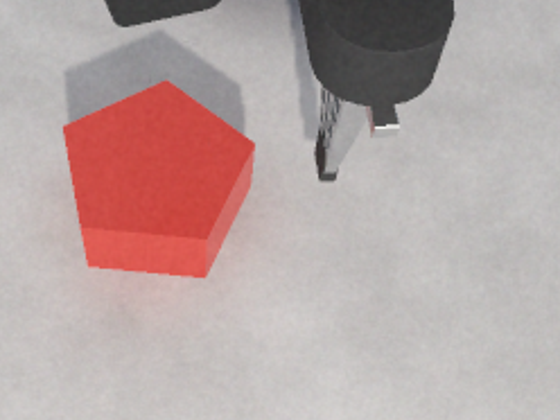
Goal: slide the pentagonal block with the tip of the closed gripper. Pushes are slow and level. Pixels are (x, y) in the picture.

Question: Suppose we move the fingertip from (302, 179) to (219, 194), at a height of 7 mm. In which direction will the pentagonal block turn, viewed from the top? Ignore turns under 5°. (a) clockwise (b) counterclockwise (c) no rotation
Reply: c
